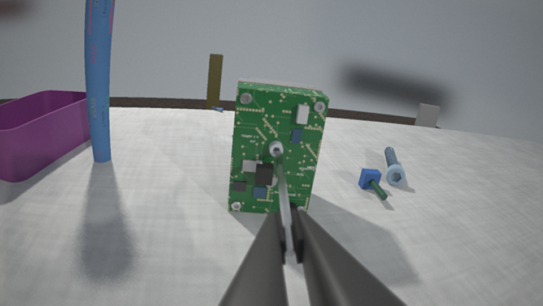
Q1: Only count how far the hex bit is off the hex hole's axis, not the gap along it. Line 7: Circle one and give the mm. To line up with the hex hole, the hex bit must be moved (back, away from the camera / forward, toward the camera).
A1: Forward, toward the camera, 1 mm
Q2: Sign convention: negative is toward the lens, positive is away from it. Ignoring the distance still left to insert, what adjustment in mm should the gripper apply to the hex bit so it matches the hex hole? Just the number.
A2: -1
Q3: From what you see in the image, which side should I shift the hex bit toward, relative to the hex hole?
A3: The left
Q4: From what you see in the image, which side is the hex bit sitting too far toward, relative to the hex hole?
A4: The right
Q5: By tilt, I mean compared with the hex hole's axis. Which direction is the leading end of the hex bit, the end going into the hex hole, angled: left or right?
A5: right
